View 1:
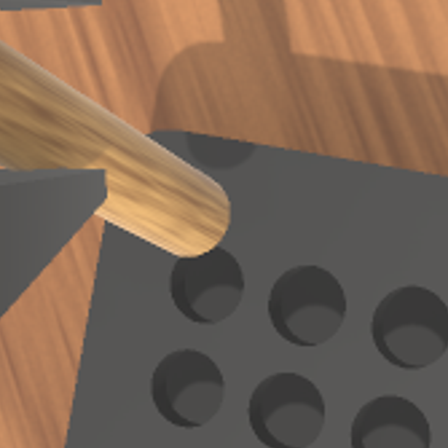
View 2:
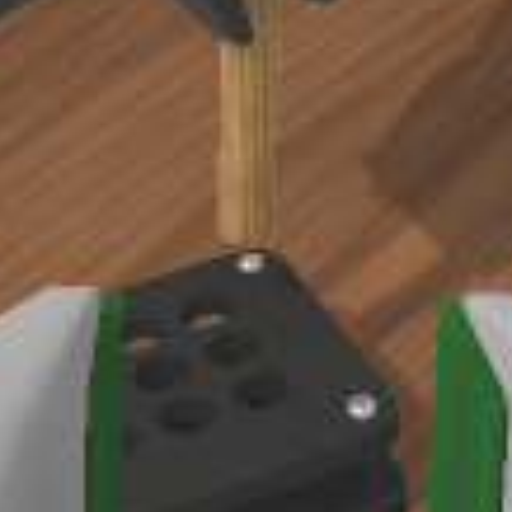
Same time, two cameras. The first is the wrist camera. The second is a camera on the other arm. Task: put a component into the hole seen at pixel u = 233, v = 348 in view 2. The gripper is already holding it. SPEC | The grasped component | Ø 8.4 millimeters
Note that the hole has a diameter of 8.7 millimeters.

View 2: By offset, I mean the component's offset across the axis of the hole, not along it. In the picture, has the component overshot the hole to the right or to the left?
It has overshot to the right.
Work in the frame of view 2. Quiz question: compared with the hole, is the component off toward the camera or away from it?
Away from it
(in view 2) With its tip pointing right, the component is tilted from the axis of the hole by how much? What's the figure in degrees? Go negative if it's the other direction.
-10
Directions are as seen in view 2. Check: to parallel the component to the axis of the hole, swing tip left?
no
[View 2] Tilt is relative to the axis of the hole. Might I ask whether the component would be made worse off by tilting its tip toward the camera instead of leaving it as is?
Yes
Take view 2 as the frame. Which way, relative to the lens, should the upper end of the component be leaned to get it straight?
Toward the lens
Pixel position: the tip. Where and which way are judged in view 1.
[190, 215]
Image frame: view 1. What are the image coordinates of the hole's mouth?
[306, 305]
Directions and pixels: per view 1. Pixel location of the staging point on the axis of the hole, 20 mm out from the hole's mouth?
[241, 311]
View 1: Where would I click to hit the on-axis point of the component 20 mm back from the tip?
[106, 166]
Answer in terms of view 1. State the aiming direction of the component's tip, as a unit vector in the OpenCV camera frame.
[0.40, 0.28, 0.87]
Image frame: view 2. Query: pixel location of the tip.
[245, 230]
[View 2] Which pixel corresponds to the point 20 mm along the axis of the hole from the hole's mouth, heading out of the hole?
[214, 238]
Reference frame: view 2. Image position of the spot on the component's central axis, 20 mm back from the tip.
[248, 110]
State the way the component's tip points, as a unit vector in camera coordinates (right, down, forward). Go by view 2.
[-0.02, 0.91, 0.42]
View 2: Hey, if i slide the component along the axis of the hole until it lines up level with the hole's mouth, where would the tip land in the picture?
[256, 302]
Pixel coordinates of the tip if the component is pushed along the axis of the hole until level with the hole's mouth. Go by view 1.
[238, 219]
